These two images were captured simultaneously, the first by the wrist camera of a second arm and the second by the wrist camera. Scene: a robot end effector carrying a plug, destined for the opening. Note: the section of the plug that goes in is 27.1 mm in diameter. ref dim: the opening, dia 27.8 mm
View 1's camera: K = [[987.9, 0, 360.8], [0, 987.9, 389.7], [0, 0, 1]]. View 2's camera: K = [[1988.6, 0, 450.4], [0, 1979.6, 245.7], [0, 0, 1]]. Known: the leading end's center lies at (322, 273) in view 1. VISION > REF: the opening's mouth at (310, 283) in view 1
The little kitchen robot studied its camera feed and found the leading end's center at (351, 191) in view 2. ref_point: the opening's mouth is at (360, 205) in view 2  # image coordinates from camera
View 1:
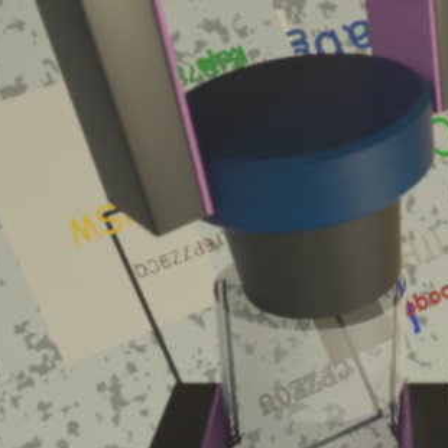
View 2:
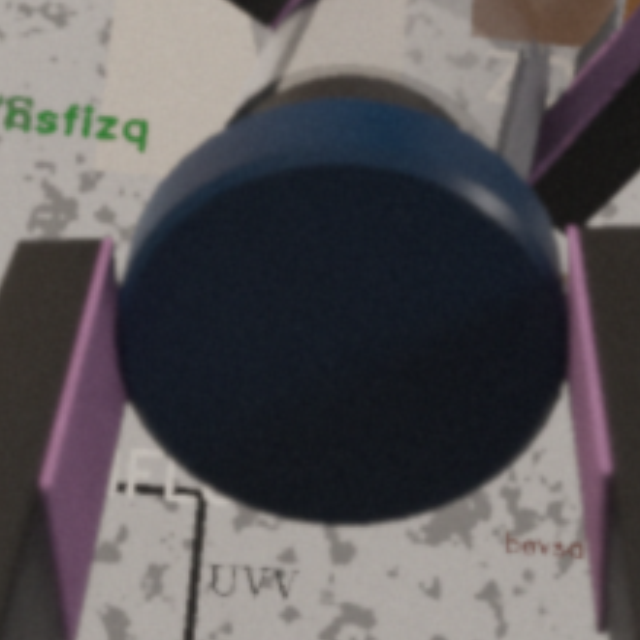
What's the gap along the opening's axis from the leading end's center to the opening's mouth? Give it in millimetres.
3 mm
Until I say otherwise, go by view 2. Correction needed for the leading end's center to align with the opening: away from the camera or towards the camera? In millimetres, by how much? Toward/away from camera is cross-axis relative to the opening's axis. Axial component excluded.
Away, 3 mm
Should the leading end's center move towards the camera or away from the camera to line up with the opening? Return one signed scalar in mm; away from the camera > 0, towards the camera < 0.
3
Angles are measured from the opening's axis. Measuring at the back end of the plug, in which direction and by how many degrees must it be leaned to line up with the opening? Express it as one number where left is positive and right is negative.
+8°
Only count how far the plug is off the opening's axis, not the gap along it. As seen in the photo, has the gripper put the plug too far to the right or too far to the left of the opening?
It has put it too far to the left.
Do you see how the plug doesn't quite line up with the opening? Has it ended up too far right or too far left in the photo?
It's ended up too far left.
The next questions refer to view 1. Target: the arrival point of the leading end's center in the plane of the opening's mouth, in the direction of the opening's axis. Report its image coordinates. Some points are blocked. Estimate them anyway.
(322, 290)
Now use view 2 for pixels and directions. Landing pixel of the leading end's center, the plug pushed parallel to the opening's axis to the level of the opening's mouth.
(356, 177)
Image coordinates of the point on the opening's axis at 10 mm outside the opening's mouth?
(341, 258)
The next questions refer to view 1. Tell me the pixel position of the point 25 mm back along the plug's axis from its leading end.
(295, 121)
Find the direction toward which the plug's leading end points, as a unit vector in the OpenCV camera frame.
[0.12, 0.78, 0.62]
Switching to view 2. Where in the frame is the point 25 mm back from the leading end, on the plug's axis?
(343, 335)
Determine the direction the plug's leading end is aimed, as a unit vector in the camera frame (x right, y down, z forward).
[-0.02, -0.51, 0.86]
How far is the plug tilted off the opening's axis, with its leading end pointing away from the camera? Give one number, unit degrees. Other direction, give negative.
3
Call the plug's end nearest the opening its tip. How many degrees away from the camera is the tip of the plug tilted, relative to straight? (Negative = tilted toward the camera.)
3°
